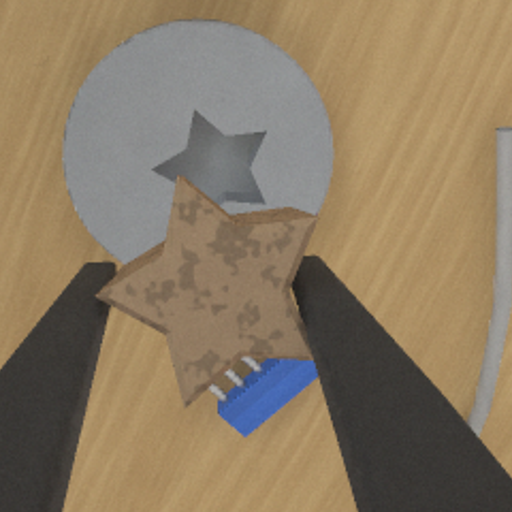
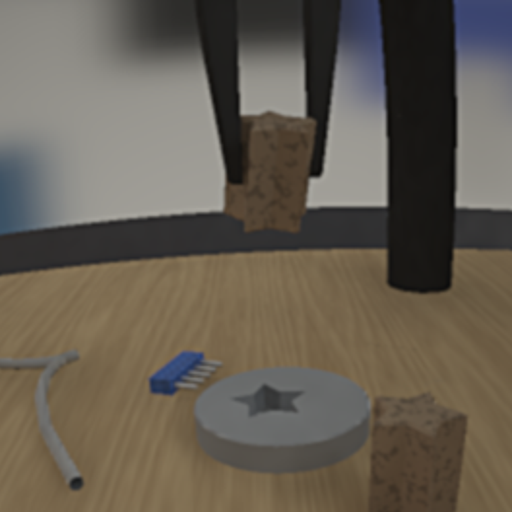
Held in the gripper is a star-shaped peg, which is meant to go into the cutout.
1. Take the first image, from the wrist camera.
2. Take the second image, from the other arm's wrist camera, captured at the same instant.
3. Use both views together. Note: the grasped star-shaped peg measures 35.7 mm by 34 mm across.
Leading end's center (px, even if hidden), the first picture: (215,263)
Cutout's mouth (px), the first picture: (214,169)
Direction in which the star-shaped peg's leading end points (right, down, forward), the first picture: [0.02, 0.04, 1.00]
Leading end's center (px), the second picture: (266,220)
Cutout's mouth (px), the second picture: (269,400)
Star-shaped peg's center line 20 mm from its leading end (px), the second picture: (270,175)
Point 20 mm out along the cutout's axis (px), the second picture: (267,360)
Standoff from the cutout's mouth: 84.5 mm
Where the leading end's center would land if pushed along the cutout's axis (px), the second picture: (273,399)
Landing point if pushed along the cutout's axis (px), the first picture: (207,167)
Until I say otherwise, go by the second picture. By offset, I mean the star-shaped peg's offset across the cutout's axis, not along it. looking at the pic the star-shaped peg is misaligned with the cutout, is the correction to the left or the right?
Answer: to the left
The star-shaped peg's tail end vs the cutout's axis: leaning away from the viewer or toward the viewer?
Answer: Toward
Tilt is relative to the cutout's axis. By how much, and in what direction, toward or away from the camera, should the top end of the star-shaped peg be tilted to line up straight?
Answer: 13° away from the camera
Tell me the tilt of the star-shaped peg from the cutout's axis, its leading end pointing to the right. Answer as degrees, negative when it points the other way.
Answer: -6
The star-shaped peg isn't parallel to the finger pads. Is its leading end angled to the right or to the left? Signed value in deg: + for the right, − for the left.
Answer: 0
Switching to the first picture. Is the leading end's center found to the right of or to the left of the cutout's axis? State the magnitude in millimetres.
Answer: 2.1 mm left
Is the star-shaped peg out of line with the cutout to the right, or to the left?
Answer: left
